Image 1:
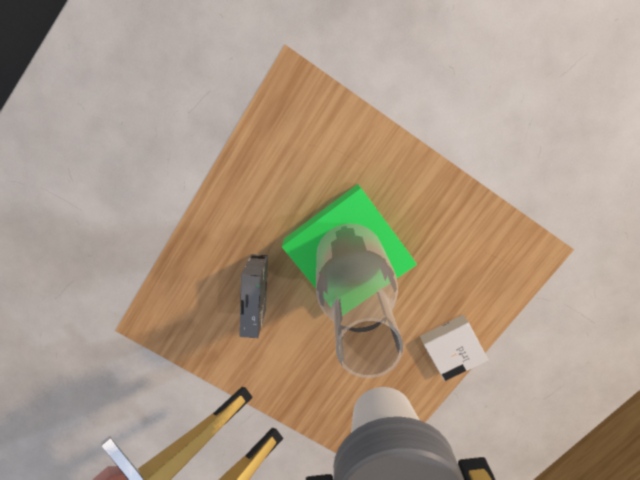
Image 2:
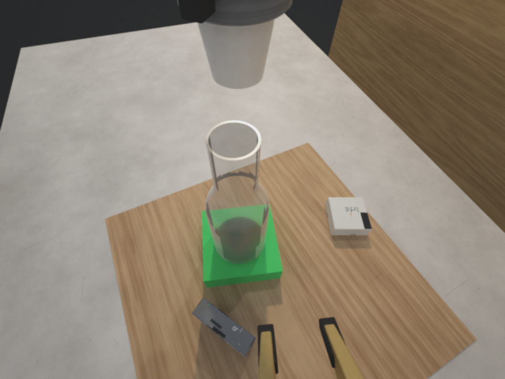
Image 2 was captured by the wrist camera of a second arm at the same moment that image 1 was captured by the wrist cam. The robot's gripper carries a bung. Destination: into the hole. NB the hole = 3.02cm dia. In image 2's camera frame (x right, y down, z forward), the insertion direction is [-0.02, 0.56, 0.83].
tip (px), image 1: [382, 412]
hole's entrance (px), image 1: [369, 348]
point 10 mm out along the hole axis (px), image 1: [371, 359]
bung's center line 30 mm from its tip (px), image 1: [394, 469]
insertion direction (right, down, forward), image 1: [0.00, -0.27, 0.96]
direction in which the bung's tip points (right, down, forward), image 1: [0.00, -0.27, 0.96]
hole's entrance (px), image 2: [233, 139]
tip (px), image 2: [237, 73]
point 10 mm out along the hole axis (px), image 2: [232, 126]
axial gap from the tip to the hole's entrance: 43.1 mm
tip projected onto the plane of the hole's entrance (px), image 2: [240, 141]
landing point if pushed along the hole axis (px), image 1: [370, 356]

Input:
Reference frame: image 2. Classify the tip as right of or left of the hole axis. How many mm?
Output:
right, 3.9 mm

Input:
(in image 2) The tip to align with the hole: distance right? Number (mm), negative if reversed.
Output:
-3.9

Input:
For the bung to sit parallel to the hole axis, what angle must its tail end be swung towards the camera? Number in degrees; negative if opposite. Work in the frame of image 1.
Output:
0.0
